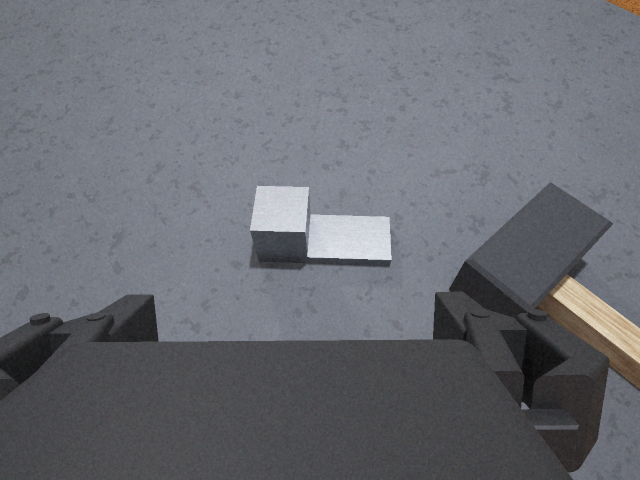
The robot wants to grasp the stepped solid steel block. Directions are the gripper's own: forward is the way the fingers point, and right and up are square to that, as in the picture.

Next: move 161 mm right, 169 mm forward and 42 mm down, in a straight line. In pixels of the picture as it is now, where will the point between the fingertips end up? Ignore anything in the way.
(530, 277)

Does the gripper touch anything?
Yes

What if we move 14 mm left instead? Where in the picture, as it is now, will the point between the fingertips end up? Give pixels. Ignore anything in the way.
(250, 320)

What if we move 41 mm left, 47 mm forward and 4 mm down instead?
(209, 285)

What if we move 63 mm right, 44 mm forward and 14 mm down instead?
(447, 306)

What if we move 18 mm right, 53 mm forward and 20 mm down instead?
(341, 313)

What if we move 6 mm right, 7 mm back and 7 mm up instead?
(311, 308)

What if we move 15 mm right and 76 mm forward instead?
(334, 257)

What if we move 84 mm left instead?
(40, 322)

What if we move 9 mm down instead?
(295, 346)
